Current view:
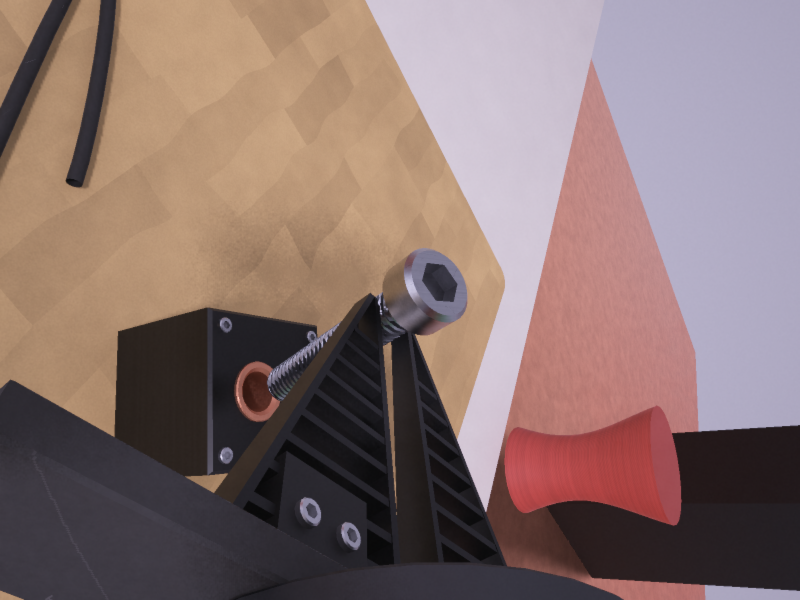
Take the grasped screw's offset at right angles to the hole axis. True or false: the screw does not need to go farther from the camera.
False
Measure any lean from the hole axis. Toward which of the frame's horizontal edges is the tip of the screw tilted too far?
Toward the bottom edge
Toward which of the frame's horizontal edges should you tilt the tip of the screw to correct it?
Toward the top edge
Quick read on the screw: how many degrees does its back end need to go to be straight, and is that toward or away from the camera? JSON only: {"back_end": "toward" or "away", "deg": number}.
{"back_end": "away", "deg": 17}
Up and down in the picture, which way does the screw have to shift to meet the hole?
Down
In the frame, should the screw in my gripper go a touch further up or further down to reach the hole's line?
down
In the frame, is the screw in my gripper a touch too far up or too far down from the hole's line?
up
